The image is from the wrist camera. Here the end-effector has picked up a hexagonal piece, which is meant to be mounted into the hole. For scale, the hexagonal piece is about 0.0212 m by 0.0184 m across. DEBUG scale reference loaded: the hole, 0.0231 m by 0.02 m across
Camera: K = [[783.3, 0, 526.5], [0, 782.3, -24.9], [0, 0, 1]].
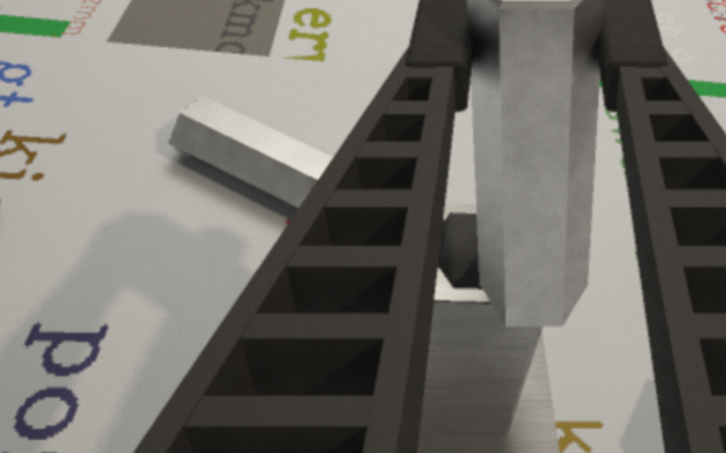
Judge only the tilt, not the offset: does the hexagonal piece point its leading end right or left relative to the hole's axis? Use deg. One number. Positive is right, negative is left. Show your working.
Leading end at (533, 288)
50 mm back along its center line: (535, 86)
If it were straight, that would be at (594, 90)
The difference has a component of 58.6 px left
At about 6.06 px/mm, that's 58.6 / 6.06 = 9.7 mm
Its back end leans asin(9.7 / 50) = 11° that way, so its leading end points right
Answer: 11
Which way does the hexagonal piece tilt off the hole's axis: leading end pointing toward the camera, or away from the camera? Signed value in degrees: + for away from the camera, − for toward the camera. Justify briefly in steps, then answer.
If it were straight, the hexagonal piece would be seen about 40° from end-on
It's seen about 38° from end-on
Its back end leans 40 - 38 = 2° toward the camera, so its leading end points away from the camera
Answer: 2
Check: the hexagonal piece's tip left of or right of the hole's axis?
right
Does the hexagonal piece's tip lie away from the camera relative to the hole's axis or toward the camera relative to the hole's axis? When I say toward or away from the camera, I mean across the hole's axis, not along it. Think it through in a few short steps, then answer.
Leading end at (533, 288), hole at (478, 249)
Gap along the axis ≈ 5.5 mm
Pushed straight in, it lands at (528, 306)
Its miss has a component of 39.3 px toward the camera
Scale that way ≈ 3.95 px/mm
Offset = 39.3 / 3.95 = 9.9 mm
Answer: toward
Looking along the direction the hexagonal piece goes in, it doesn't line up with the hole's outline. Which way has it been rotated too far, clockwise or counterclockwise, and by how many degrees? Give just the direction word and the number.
clockwise 7
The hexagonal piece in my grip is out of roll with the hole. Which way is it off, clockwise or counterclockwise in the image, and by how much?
Clockwise, by 7°.
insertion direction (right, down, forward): [-0.20, 0.85, 0.48]
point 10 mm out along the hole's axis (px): (486, 216)
